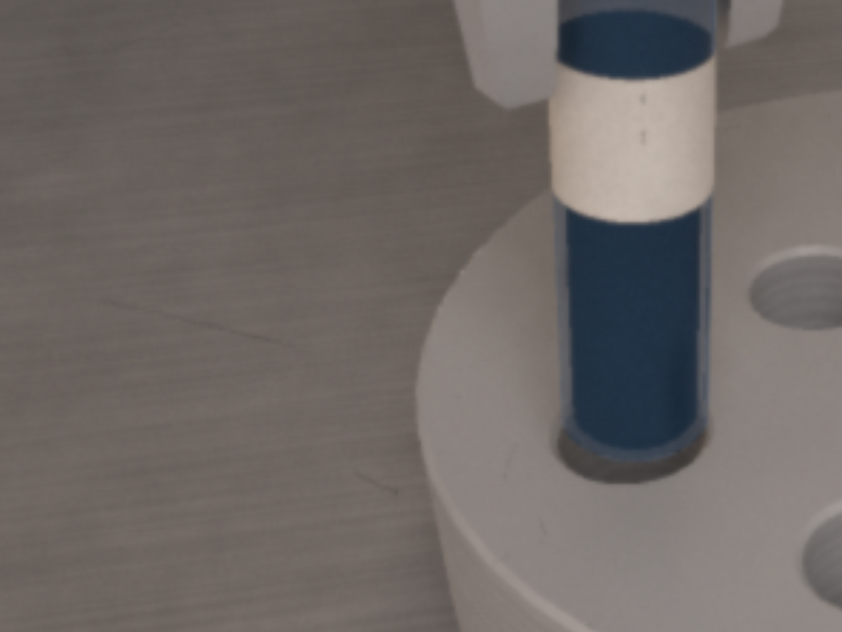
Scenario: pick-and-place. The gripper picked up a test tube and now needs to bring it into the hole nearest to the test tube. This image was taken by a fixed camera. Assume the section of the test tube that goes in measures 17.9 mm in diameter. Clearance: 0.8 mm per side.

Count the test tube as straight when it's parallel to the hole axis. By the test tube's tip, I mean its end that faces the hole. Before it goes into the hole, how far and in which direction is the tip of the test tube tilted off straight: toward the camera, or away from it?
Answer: 2.2° toward the camera
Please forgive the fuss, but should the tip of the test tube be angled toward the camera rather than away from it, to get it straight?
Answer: No
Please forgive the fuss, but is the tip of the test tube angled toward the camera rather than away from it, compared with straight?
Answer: Yes
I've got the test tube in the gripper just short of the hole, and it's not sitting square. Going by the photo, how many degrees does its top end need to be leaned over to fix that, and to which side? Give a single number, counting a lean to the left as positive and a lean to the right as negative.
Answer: 4.5°
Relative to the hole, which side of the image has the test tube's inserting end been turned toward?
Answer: Left
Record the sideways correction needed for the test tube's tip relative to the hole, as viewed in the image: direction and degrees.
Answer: Right, 4.5°
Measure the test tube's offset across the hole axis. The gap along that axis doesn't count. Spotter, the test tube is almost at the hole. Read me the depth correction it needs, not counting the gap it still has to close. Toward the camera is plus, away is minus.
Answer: -9.8 mm
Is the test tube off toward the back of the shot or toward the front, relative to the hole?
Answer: Toward the front
